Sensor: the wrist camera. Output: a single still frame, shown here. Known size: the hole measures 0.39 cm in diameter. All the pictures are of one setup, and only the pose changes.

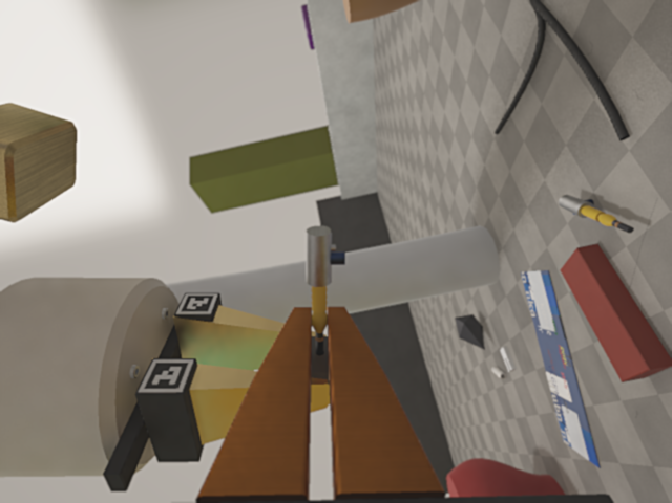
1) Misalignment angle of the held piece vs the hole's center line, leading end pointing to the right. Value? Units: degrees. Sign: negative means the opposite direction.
-0.3

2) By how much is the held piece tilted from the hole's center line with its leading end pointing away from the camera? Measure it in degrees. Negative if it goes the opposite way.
-2.0

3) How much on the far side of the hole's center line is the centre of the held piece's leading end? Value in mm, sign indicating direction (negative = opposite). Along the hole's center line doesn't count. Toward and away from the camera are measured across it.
0

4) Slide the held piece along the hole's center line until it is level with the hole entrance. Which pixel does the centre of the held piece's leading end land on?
(319, 352)

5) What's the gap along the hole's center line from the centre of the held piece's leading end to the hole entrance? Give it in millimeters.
0 mm

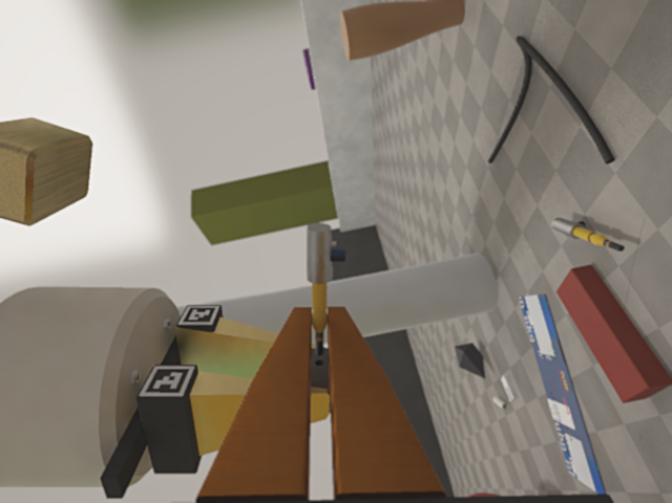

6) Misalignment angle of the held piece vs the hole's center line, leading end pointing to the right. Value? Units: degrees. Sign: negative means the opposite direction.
-0.1

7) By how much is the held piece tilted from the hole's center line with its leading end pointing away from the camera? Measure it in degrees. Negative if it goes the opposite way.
-0.1

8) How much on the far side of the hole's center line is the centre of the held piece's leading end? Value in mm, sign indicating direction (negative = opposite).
0

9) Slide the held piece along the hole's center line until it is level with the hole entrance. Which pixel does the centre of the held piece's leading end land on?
(319, 363)

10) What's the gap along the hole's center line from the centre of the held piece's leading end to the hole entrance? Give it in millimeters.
5 mm

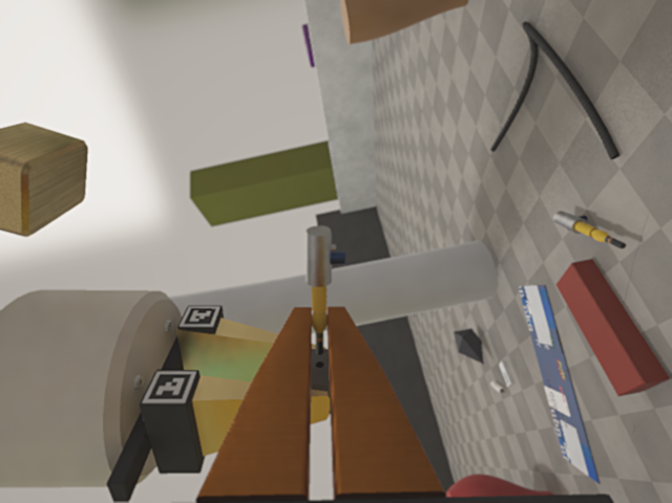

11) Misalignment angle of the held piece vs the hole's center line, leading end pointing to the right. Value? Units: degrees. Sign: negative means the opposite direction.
0.0

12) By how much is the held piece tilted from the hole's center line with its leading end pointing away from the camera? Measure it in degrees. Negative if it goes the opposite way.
0.0

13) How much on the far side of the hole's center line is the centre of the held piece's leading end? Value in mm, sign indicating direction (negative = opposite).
0

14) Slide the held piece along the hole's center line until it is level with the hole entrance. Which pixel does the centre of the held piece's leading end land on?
(319, 364)

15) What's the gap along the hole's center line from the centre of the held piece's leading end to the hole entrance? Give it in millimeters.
7 mm

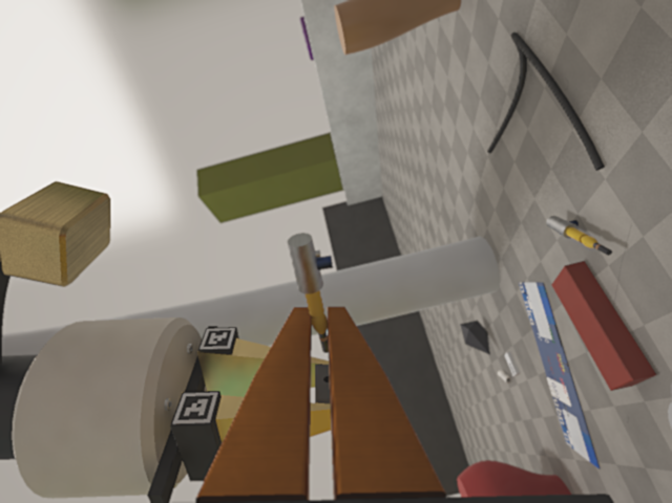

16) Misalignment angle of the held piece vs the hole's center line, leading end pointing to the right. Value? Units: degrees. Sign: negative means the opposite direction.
+6.7

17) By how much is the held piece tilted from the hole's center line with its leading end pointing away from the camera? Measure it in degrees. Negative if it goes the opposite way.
+3.8

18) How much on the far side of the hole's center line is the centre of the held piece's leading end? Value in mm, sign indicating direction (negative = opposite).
-8

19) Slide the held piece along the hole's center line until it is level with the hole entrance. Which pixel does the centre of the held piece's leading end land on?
(329, 392)

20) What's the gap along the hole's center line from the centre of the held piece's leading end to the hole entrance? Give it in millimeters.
27 mm

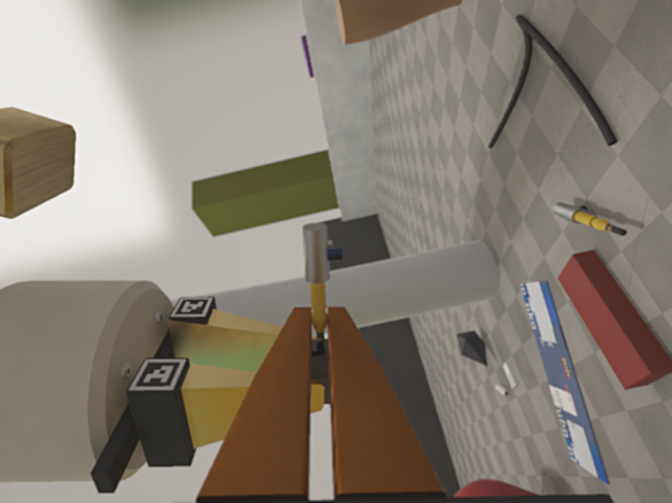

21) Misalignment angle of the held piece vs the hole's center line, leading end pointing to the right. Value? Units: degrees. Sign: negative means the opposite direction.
+1.1

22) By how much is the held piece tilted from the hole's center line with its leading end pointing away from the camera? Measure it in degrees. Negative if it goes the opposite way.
-2.3

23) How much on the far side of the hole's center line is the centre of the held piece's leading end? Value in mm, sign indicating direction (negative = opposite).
0

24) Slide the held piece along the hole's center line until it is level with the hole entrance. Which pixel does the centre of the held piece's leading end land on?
(321, 353)

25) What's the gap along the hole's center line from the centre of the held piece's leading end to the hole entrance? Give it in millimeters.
0 mm

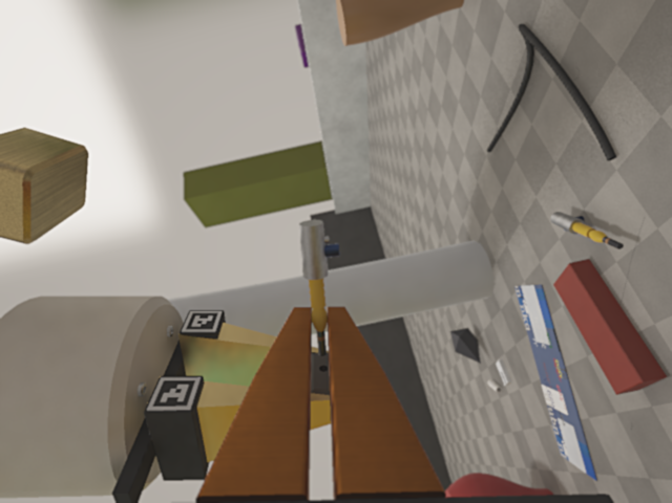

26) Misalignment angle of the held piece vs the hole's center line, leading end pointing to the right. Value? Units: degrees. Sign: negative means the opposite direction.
+4.0

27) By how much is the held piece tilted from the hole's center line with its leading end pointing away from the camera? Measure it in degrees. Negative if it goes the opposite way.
-8.3

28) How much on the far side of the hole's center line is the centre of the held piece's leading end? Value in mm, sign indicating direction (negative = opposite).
-1

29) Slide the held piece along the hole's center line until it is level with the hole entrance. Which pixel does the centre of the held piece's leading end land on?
(322, 370)

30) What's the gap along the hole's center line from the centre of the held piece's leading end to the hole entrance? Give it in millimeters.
10 mm

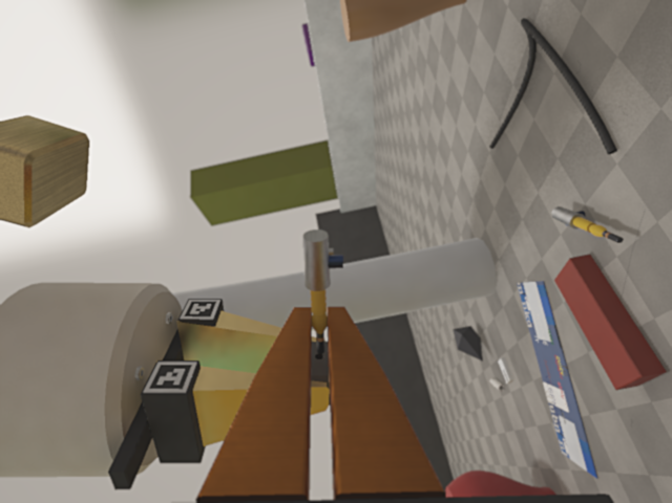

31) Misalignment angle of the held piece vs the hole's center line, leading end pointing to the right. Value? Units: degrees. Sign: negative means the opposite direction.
+1.6

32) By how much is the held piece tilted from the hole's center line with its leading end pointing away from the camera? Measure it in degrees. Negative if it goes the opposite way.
+3.9

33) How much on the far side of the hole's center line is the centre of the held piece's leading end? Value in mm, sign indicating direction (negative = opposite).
-2

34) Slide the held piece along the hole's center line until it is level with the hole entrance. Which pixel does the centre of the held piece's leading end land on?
(321, 359)

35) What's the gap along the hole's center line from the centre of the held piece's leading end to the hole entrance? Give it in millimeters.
5 mm

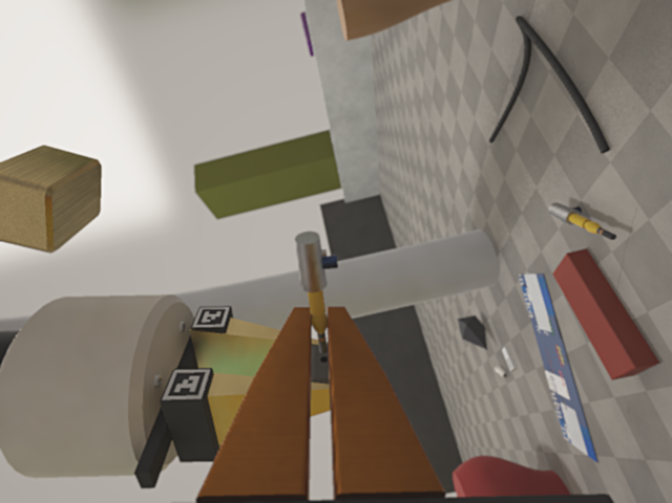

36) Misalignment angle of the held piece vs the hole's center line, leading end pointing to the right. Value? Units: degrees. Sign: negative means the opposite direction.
+3.8

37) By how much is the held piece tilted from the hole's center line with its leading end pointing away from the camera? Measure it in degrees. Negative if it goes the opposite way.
+3.3

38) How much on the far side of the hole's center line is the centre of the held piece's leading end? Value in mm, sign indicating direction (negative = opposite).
-9

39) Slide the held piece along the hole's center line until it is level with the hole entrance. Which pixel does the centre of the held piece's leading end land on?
(324, 373)

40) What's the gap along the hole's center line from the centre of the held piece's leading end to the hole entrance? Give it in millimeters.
14 mm
